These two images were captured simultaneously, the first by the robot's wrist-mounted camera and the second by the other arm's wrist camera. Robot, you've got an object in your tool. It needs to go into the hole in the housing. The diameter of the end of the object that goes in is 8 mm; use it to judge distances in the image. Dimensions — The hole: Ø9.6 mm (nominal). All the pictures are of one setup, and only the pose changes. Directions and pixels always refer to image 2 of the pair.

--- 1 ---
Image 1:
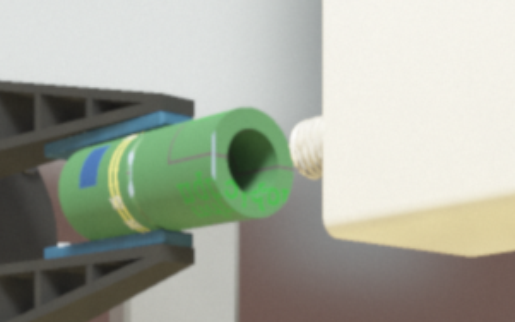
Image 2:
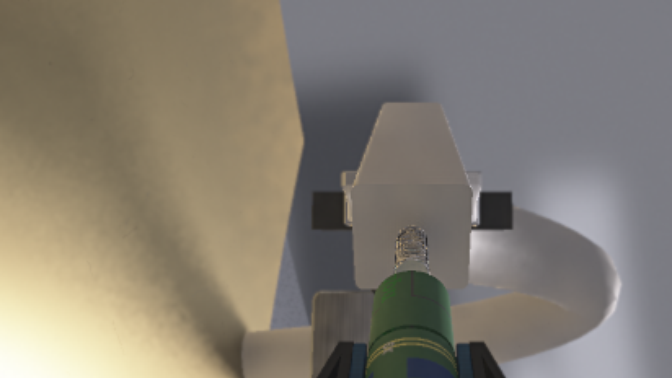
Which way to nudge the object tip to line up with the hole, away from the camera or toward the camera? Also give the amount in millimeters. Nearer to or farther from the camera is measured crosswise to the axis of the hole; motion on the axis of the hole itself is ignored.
0.0 mm
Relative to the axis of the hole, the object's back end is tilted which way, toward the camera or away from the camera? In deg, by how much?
0 degrees

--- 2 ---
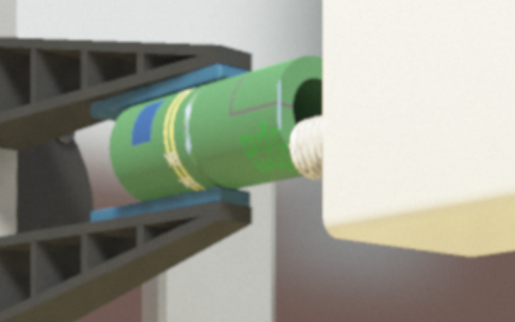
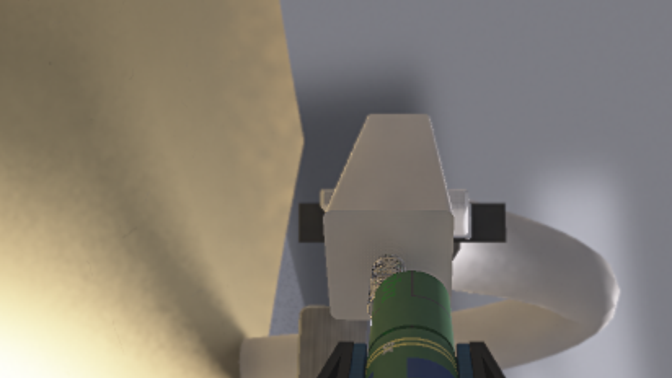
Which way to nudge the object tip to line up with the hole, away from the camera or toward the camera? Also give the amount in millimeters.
toward, 1.9 mm
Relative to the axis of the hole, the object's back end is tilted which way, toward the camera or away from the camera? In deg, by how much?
0 degrees
